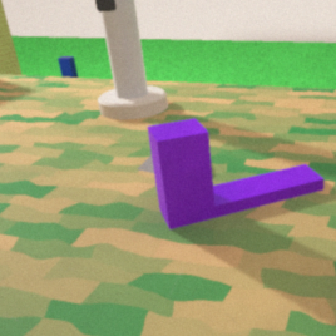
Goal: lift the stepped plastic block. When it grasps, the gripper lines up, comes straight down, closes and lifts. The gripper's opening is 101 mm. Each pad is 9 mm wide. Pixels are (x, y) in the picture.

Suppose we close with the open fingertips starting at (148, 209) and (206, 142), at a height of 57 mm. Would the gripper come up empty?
Yes.
